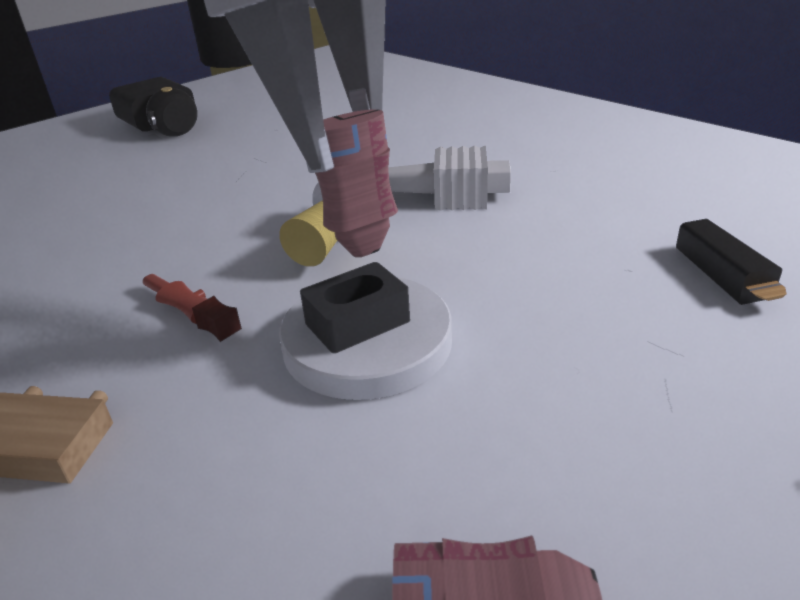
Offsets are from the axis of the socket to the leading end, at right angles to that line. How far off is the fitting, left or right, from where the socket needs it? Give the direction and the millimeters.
6 mm right

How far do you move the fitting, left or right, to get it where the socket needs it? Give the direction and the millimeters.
6 mm left

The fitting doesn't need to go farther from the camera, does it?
No, it doesn't.

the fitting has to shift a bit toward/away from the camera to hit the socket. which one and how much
toward, 8 mm

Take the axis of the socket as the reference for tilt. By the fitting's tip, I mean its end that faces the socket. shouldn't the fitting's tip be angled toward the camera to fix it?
no

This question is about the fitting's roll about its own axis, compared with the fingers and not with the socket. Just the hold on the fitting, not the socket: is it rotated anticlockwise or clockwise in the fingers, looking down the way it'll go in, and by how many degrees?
Clockwise, 31°

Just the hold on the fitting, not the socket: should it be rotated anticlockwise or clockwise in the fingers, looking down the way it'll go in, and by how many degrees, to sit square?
Anticlockwise, 31°

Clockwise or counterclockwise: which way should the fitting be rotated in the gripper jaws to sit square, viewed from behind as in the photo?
Counterclockwise

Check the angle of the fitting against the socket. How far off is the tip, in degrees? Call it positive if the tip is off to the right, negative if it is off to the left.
+3°

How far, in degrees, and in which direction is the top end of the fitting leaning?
3° to the left
